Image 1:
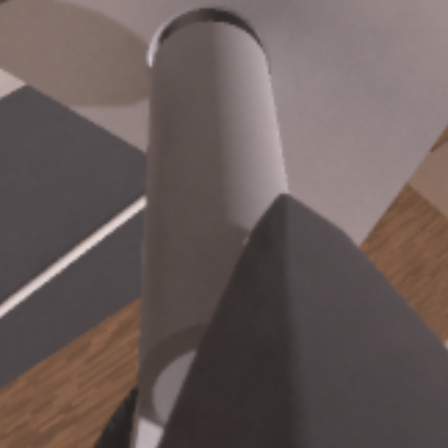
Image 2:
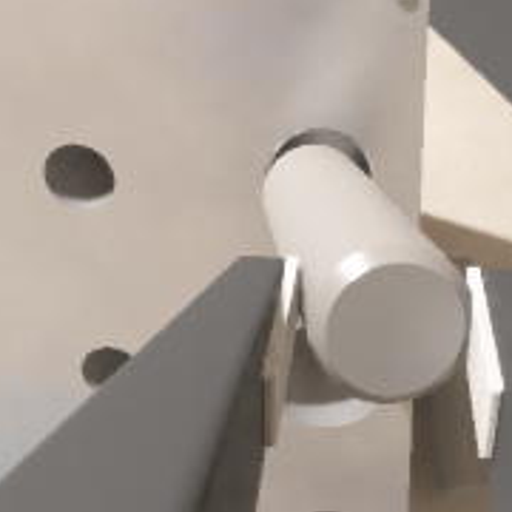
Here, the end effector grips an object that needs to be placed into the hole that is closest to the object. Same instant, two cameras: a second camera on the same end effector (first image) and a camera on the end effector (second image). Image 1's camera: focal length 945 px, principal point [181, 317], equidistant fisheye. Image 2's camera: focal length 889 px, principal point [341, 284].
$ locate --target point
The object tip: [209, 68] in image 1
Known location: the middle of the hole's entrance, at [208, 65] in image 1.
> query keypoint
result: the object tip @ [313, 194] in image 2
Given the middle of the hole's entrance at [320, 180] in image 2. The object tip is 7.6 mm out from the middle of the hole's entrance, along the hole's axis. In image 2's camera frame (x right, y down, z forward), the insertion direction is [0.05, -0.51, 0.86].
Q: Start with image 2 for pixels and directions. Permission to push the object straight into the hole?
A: No. Swing the object's tail end 9.3 degrees left and 14.5 degrees away from the camera, pivoting on its tip. Shift the object 1 mm right. Then slide it straight in.
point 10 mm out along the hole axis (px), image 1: [205, 75]
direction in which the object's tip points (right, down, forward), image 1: [0.00, -0.68, 0.73]
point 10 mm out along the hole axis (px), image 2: [317, 199]
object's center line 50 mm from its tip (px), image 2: [351, 258]
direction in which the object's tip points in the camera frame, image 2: [-0.16, -0.30, 0.94]
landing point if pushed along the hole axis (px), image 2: [315, 180]
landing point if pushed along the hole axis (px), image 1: [211, 61]
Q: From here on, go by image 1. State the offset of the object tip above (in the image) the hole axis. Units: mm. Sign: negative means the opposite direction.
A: +1
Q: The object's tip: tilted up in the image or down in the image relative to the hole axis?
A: up
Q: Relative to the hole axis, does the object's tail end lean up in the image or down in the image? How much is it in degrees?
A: down, 16.5 degrees
